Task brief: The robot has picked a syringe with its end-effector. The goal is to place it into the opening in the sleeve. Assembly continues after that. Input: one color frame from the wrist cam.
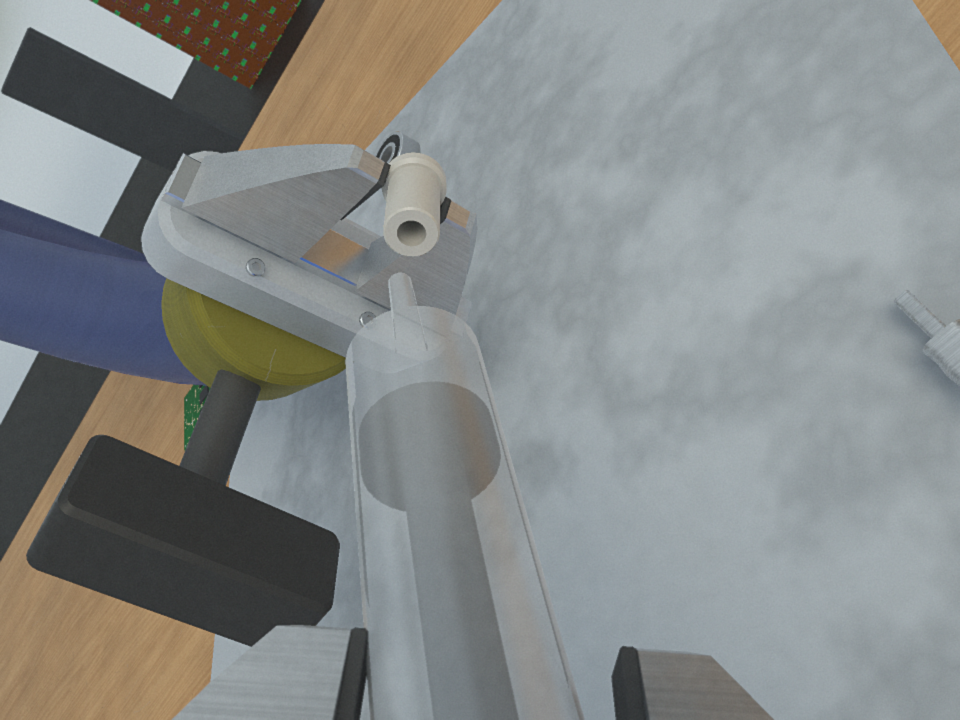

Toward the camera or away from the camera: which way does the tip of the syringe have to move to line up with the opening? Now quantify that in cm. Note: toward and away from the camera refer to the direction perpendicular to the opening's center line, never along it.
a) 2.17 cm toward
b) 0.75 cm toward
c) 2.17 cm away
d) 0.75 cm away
d
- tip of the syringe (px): (399, 282)
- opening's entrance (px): (411, 233)
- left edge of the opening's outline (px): (396, 232)
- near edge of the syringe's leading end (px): (400, 272)
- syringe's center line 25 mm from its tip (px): (416, 375)
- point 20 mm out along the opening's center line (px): (408, 287)
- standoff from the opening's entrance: 3.02 cm
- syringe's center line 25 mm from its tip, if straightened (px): (392, 376)
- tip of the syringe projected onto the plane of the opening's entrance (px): (405, 199)
